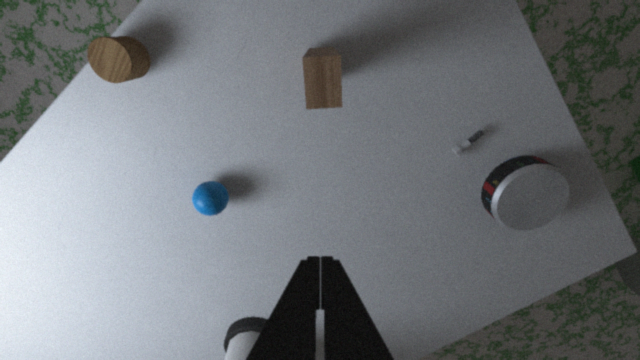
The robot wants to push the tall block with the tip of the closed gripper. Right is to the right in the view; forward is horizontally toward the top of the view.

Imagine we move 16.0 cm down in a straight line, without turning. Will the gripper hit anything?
No.
